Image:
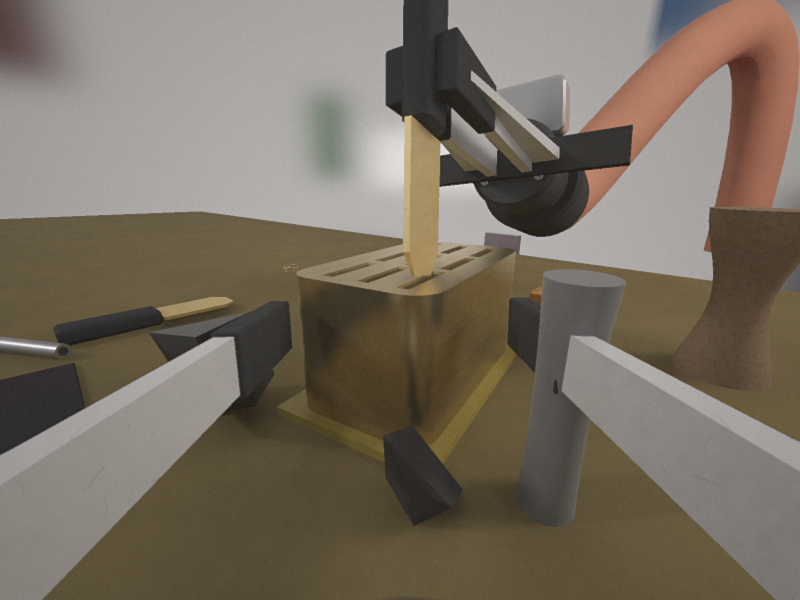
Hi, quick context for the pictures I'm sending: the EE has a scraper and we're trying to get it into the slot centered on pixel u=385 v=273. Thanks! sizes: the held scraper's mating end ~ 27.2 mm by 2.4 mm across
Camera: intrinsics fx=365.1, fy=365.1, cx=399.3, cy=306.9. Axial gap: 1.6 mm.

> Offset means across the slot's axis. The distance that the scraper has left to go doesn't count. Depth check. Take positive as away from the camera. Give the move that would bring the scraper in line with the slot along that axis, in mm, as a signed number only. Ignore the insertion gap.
+9.1

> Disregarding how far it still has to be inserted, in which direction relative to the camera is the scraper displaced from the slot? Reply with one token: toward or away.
toward

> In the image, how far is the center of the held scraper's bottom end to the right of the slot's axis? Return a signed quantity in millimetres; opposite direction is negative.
14.0

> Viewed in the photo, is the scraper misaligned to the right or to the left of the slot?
Right

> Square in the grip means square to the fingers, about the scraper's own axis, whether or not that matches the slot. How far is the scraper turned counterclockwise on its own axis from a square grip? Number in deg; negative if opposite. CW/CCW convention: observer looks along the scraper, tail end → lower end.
4

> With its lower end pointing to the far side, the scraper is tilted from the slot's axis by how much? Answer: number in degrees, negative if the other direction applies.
-12

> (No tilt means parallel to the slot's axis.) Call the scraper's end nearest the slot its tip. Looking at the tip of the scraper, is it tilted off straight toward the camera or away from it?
Toward

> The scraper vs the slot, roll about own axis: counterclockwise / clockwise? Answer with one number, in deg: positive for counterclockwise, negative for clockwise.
4

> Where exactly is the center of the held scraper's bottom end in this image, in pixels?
x=421, y=275

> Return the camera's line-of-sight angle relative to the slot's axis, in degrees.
77

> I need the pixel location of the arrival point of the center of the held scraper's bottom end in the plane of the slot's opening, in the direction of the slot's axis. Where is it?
x=421, y=279
